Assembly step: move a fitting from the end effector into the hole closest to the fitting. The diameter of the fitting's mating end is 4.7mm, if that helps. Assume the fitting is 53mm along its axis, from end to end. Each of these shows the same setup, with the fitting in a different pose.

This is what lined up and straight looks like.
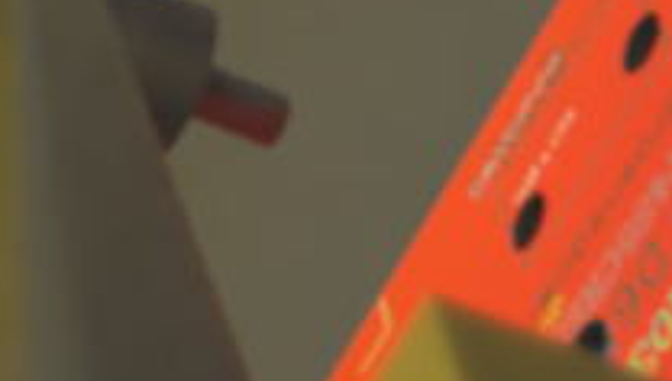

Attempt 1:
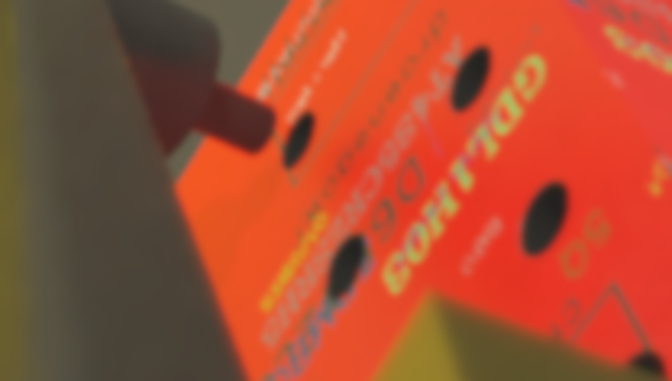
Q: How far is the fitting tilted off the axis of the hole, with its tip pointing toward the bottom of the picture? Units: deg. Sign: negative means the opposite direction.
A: 1.5
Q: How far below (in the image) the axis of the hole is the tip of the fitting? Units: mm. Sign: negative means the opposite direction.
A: 0.5
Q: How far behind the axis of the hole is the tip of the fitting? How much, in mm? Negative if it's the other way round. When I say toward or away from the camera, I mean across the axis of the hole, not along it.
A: -1.1
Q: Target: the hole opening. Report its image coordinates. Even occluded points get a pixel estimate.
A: [298, 139]
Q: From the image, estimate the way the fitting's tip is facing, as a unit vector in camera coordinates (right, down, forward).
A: [0.86, 0.40, 0.32]

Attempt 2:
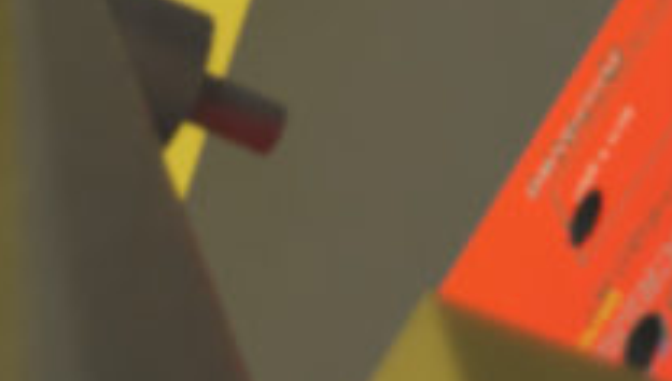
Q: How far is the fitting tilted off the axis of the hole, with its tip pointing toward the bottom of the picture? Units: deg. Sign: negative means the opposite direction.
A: 0.8
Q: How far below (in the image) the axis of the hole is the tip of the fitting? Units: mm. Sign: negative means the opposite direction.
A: 3.2
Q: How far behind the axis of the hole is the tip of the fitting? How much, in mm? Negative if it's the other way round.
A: -0.7
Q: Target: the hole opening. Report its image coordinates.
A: [585, 217]
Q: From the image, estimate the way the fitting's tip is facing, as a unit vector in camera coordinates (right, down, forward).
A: [0.91, 0.39, 0.15]

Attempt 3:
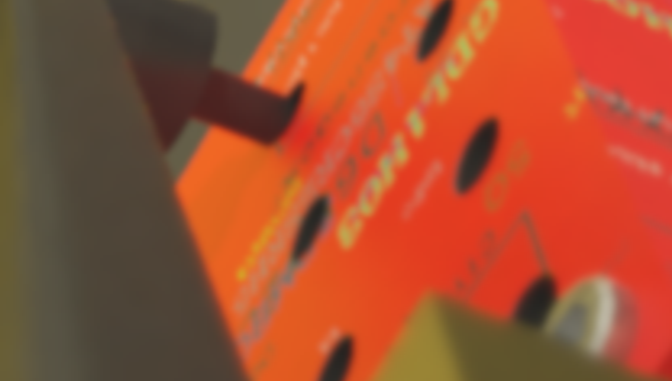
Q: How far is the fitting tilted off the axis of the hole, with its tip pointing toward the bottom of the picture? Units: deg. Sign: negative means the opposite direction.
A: -3.1
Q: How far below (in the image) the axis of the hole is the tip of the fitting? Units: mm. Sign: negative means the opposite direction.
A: 1.2
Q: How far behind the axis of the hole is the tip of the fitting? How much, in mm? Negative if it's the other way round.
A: 0.4
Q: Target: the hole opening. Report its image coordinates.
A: [289, 110]
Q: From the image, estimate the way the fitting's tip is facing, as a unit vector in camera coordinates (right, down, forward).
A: [0.91, 0.37, 0.17]
